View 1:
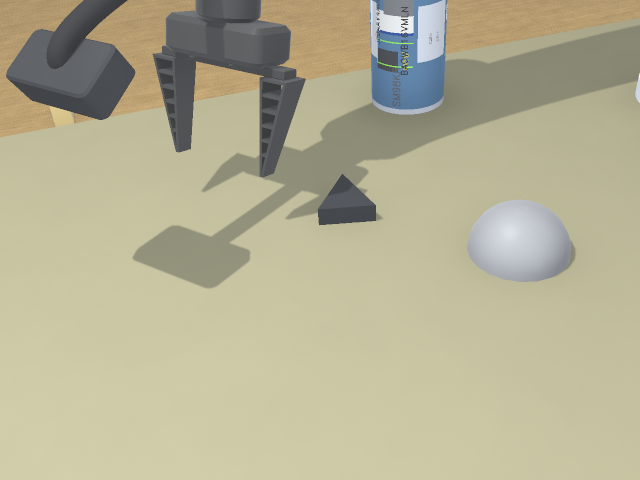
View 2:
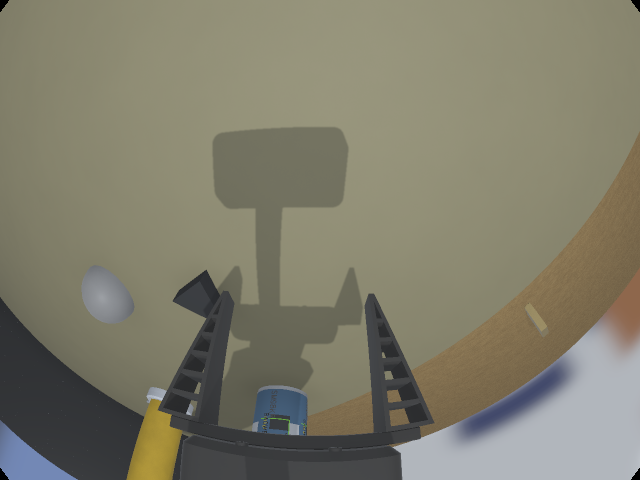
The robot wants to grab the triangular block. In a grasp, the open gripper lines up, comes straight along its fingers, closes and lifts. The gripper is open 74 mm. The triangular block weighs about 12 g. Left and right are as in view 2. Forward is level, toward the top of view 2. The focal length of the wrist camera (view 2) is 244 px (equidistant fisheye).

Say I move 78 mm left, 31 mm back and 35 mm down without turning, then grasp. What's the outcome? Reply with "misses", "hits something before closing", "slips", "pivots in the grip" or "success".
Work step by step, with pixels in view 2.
Open fingertips: [166, 289] and [248, 295]
Their height above the table: 4 mm
Way in: clear.
The fingers overlap it by 11 mm from their tips.
Width at the pads: 39 mm
Once gripped, the pads press on it about 5° from head-on.
Weight: about 12 g
Center of mass: [202, 298]
The pads can hold that.
Answer: success
